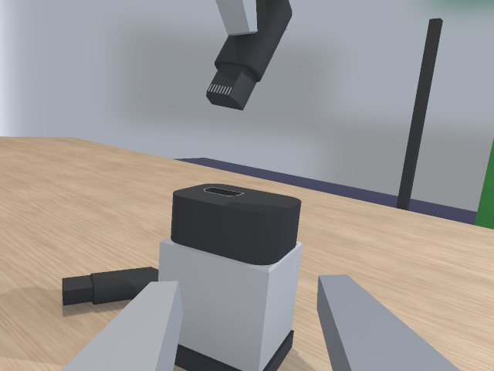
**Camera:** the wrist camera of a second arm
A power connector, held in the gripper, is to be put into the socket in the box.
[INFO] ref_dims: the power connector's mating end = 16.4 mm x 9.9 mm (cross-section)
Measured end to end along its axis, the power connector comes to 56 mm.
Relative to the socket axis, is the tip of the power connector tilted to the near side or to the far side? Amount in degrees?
near side, 24°
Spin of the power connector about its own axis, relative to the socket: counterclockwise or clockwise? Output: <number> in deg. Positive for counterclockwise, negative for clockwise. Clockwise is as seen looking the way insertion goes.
-2
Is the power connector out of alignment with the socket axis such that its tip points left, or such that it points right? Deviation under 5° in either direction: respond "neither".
left
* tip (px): (222, 100)
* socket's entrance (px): (221, 191)
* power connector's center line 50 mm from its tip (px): (268, 9)
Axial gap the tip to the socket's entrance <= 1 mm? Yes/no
no
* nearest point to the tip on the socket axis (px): (228, 101)
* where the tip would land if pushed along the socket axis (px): (215, 193)
